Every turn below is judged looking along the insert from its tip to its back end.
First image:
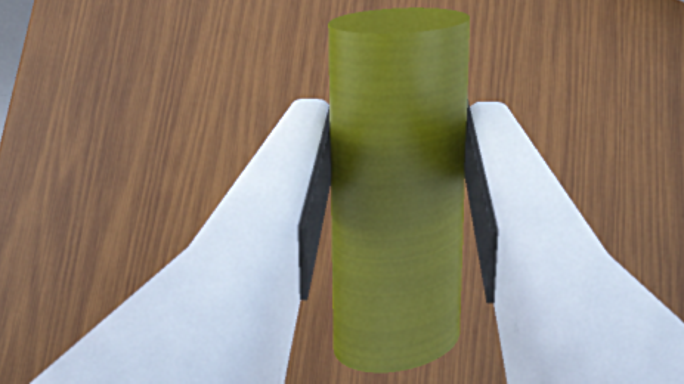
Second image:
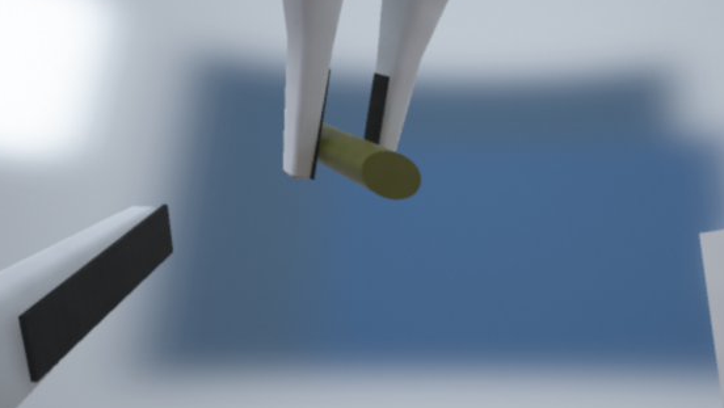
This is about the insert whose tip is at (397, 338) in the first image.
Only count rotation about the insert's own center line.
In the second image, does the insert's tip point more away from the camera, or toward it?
toward
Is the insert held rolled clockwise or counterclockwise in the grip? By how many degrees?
clockwise, 19°
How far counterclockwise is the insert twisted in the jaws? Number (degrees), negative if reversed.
-19
